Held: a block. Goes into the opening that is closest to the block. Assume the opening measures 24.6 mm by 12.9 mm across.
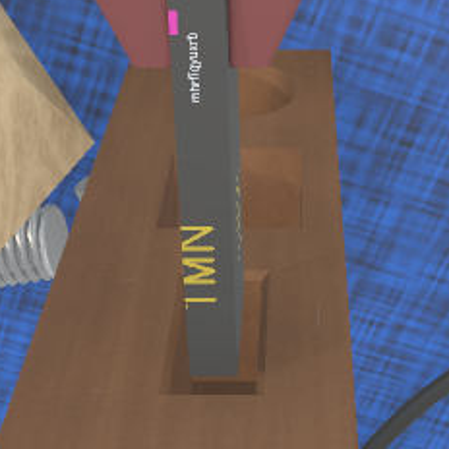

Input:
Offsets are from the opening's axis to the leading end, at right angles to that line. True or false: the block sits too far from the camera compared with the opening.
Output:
False

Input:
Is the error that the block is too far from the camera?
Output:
No

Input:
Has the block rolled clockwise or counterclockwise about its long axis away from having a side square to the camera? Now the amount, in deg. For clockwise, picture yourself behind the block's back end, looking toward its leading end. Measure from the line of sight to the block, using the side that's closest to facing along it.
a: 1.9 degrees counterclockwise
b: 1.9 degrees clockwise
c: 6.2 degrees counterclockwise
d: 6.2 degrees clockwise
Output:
d
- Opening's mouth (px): (218, 327)
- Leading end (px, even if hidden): (218, 333)
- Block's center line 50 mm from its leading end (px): (206, 46)
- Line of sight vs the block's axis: 46.7 degrees
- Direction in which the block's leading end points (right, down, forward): [0.00, 0.92, 0.39]
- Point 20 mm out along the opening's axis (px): (214, 224)
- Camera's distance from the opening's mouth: 16.0 cm
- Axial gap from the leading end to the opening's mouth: 1.1 mm
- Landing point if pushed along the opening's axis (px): (218, 339)
